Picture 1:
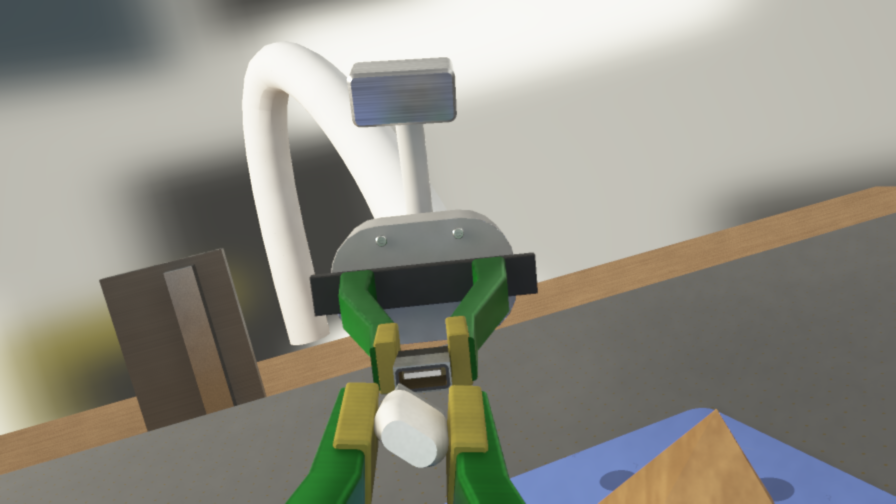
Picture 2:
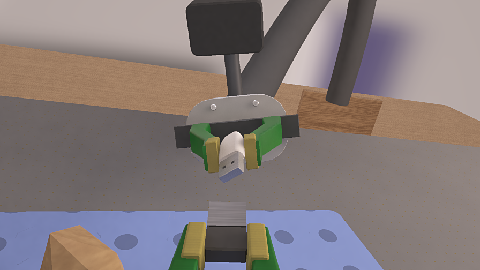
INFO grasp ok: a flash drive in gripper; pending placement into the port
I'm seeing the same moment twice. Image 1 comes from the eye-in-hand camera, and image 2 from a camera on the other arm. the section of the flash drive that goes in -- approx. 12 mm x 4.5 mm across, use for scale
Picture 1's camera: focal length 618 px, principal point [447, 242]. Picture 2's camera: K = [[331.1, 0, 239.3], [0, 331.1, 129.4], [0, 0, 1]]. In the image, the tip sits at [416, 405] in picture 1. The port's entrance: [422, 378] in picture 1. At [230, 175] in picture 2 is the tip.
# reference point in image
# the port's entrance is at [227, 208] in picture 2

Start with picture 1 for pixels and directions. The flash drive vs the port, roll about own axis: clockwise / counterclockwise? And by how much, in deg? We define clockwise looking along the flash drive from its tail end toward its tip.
Clockwise, 38 degrees

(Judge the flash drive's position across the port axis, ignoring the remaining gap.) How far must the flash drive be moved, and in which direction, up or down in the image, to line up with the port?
0.6 mm up

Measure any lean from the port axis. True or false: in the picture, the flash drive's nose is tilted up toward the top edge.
False

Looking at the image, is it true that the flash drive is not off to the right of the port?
Yes

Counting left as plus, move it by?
-0.8 mm

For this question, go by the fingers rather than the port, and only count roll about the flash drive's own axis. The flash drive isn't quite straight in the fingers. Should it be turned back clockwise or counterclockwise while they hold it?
It should be turned back counterclockwise, 30 degrees.

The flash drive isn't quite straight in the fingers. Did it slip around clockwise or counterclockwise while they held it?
It slipped around clockwise, 30 degrees.

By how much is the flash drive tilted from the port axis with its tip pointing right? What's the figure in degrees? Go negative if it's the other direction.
1
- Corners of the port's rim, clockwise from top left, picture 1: [398, 371], [445, 366], [447, 385], [400, 390]
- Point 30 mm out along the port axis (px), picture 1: [419, 411]
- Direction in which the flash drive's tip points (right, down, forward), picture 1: [-0.01, 0.06, 1.00]
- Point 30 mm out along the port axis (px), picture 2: [229, 166]
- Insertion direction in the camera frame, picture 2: [0.00, 0.49, -0.87]
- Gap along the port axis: 23.4 mm
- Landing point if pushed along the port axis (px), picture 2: [229, 209]
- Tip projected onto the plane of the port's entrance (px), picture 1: [419, 380]
